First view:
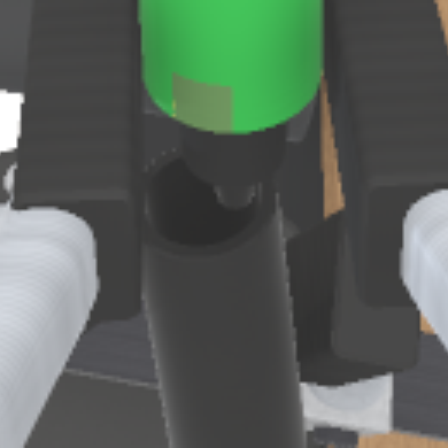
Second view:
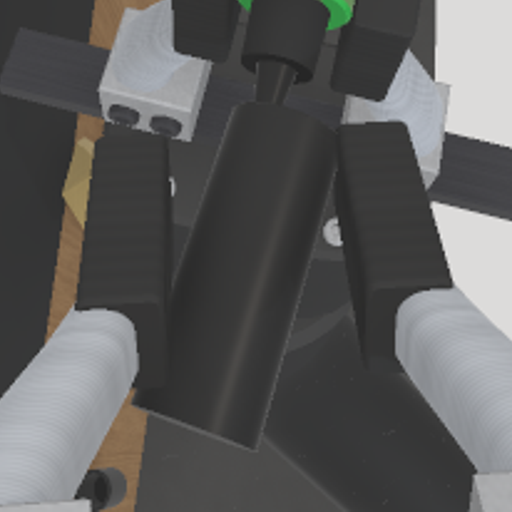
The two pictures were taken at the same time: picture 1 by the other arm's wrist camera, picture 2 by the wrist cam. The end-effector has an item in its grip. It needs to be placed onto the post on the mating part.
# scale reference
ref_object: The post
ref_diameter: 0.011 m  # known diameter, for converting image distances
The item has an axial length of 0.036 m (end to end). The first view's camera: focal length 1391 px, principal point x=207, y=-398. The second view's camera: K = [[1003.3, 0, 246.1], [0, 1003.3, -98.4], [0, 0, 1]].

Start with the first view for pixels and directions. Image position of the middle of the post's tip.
x=235, y=195
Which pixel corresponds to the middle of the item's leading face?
x=202, y=196
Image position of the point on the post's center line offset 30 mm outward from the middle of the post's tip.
x=239, y=409
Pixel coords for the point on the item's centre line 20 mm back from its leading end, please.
x=223, y=338
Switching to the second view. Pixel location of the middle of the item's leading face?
x=288, y=126
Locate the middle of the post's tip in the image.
x=266, y=112
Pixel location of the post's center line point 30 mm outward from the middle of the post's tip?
x=208, y=358
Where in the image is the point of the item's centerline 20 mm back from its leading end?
x=238, y=283
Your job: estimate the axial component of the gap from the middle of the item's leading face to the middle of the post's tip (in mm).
1.5
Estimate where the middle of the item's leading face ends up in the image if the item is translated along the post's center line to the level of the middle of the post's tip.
x=290, y=114
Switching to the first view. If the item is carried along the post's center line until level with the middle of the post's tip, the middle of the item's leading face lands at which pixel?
x=202, y=185
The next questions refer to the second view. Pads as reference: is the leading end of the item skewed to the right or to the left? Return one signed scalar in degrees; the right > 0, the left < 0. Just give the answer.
+21
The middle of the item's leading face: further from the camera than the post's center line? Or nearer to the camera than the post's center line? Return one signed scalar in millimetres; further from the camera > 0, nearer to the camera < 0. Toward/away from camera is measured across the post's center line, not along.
-1.5
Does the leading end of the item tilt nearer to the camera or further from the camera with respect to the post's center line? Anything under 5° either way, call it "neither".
neither
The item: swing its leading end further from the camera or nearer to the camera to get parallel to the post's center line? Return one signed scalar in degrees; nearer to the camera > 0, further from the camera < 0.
+1
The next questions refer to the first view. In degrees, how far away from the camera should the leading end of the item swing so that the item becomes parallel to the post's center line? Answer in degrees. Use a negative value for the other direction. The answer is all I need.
+1
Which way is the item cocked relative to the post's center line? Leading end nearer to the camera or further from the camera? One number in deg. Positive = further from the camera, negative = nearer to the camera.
-1
